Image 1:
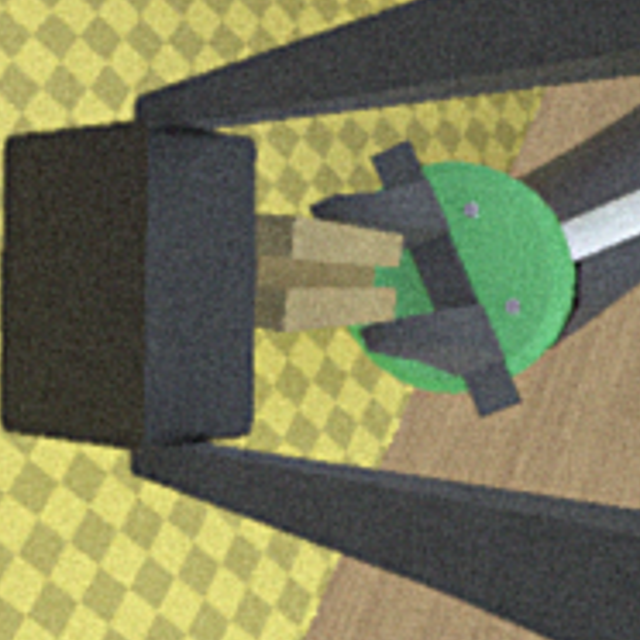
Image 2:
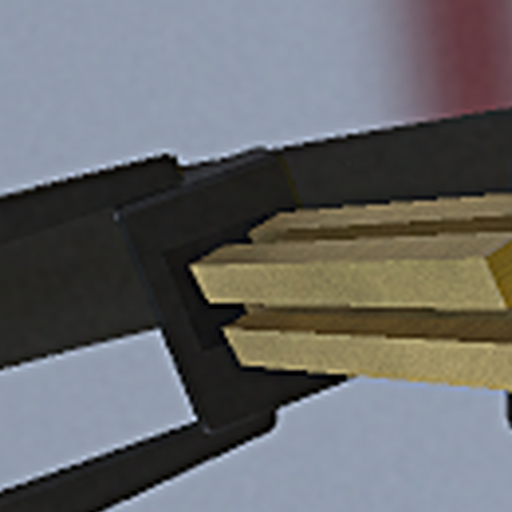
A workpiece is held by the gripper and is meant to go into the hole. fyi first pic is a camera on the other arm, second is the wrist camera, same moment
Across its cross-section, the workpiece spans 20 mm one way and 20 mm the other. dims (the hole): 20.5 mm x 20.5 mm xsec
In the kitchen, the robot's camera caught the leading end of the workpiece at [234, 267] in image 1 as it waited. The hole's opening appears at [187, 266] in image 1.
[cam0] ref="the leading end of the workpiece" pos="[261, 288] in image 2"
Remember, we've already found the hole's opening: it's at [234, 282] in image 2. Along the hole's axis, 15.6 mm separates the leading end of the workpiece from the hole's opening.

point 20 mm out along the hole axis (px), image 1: [265, 269]
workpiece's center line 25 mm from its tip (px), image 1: [278, 269]
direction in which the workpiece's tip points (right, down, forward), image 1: [-0.38, -0.01, -0.93]
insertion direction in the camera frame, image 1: [-0.70, -0.01, -0.72]
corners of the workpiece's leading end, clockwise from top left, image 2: [189, 265], [281, 212], [328, 308], [241, 364]
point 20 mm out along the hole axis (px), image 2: [246, 299]
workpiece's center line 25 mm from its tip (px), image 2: [331, 288]
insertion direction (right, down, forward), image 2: [-0.32, -0.14, 0.94]
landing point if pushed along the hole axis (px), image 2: [251, 275]
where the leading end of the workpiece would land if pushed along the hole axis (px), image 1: [172, 266]
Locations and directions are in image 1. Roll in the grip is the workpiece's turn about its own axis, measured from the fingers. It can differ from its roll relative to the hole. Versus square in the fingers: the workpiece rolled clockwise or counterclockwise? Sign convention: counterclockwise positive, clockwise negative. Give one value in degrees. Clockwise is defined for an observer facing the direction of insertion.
29.4
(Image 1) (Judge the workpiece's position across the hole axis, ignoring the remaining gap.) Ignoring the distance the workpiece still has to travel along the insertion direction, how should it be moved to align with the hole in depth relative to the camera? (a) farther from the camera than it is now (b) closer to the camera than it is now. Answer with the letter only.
b
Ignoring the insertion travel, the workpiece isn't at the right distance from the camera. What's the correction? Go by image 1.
Bring it closer to the camera.
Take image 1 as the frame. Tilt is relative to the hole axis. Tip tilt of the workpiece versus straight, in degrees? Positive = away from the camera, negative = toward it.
-21.9°
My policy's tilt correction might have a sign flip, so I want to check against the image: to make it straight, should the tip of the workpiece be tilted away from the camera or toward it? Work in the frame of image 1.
The tip should be tilted away from the camera.
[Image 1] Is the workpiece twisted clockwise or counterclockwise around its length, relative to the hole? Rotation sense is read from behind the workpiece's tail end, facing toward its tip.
counterclockwise
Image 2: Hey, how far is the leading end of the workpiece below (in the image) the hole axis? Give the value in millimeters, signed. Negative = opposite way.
-1.2
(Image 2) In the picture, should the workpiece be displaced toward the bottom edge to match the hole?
Yes
